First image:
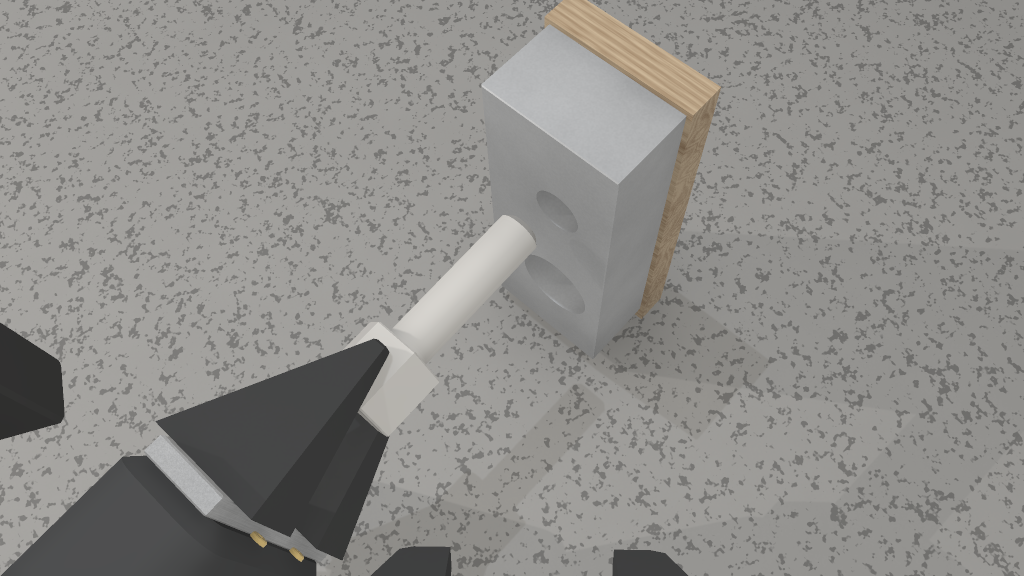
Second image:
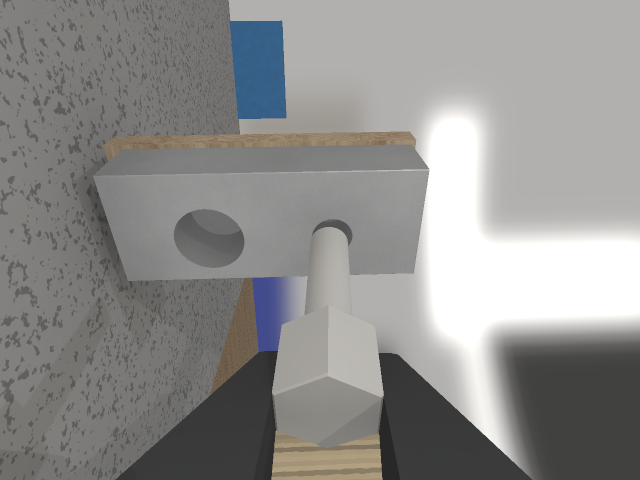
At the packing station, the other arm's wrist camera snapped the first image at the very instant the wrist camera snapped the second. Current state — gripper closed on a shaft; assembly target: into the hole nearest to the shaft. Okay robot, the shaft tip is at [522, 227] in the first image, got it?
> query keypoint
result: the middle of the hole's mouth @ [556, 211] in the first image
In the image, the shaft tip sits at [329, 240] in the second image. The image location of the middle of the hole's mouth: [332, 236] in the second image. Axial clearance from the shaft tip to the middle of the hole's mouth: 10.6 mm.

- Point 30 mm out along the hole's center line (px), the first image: [492, 275]
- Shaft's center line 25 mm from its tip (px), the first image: [469, 283]
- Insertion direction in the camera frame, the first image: [0.67, -0.67, 0.31]
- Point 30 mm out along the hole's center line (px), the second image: [337, 280]
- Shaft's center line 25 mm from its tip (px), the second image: [328, 279]
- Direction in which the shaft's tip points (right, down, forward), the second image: [0.03, -0.54, 0.84]
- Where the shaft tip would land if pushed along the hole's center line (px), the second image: [327, 226]
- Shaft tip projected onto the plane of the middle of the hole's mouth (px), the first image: [544, 206]
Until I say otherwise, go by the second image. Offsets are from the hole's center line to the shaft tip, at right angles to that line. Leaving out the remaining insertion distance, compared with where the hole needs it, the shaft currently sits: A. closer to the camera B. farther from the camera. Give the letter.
A
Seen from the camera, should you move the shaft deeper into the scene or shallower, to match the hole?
Deeper
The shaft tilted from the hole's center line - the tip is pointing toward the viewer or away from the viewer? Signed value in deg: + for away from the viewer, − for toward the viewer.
0
